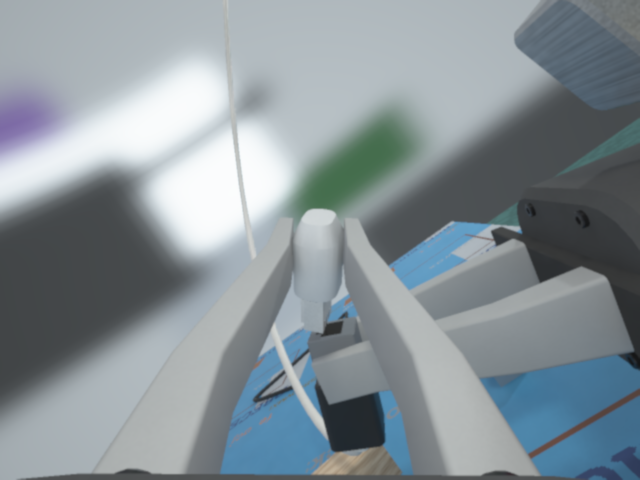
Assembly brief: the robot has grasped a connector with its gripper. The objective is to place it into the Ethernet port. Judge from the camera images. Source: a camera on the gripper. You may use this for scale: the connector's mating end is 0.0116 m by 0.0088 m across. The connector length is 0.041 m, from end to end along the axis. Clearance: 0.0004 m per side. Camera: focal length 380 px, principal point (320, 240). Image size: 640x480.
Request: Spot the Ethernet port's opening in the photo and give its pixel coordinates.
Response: (332, 328)
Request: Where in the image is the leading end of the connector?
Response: (318, 321)
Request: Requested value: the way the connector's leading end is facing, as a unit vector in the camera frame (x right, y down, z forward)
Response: [-0.01, 0.87, 0.49]
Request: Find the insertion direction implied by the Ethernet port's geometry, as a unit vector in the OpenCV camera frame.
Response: [0.24, 0.96, 0.12]
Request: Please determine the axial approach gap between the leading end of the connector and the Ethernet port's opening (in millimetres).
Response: 4 mm
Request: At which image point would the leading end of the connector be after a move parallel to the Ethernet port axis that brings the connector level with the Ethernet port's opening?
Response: (320, 331)
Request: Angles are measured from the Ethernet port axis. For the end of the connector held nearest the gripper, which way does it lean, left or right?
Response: right
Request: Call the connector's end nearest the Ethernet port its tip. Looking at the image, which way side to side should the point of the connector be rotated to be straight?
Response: Right
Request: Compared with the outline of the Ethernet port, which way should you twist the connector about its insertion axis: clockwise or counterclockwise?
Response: Twist it counterclockwise.
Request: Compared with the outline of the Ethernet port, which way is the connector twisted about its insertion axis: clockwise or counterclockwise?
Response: It's twisted clockwise.
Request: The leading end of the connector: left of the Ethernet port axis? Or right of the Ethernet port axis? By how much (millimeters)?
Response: left, 4 mm
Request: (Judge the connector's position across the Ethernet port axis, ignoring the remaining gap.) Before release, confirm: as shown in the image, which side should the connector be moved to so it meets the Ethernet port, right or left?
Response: Right
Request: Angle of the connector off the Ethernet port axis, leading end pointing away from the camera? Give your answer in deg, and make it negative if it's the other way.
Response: +24
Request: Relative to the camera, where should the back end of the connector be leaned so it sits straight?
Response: Away from the camera
